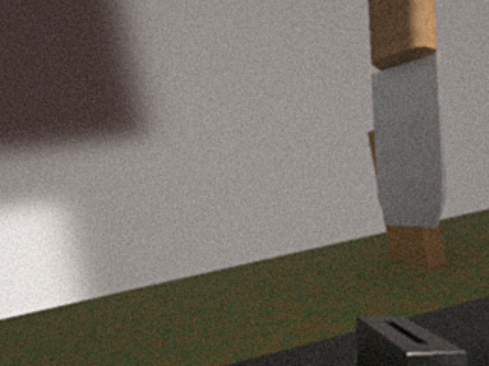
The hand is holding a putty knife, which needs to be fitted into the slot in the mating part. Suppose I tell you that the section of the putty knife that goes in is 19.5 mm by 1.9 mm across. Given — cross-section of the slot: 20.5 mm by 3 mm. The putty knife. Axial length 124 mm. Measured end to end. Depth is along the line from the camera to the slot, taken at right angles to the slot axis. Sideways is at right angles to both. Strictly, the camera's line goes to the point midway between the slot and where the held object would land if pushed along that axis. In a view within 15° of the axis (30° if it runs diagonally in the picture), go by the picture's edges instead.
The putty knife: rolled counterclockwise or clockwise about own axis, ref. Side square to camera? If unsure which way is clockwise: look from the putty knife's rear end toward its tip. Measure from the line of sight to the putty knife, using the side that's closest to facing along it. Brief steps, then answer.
Across its tip, its midline runs from (388, 224) to (436, 227)
Square to the camera, that would run from (383, 226) to (439, 225)
So it's rolled about 31° clockwise
Final answer: Clockwise
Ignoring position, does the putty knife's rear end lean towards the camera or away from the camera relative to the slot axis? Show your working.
Tip at (411, 225)
50 mm back along its center line: (402, 45)
If it were straight, that would be at (408, 49)
The difference has a component of 6.2 px towards the camera
At about 1.41 px/mm, that's 6.2 / 1.41 = 4.4 mm
Its rear end leans asin(4.4 / 50) = 5° that way, so its tip points away from the camera
Final answer: Towards
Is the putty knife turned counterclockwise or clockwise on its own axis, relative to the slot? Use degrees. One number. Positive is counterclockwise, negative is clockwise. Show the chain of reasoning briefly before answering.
Across its tip, its midline runs from (388, 224) to (436, 227)
Matched to the slot, that would run from (398, 223) to (425, 228)
So it's rolled about 32° counterclockwise
Final answer: 32
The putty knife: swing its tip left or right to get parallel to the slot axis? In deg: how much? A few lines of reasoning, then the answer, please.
Tip at (411, 225)
50 mm back along its center line: (402, 45)
If it were straight, that would be at (408, 49)
The difference has a component of 6.6 px left
At about 3.91 px/mm, that's 6.6 / 3.91 = 1.7 mm
Its rear end leans asin(1.7 / 50) = 2° that way, so its tip points right
Final answer: 2 degrees left
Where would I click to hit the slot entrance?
(403, 331)
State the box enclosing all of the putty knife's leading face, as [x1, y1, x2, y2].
[387, 224, 437, 227]
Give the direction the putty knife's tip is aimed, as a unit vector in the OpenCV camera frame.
[0.07, 1.00, 0.04]
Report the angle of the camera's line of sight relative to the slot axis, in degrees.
74
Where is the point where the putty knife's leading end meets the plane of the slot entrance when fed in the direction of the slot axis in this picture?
(412, 331)
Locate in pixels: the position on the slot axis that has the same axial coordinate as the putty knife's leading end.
(402, 225)
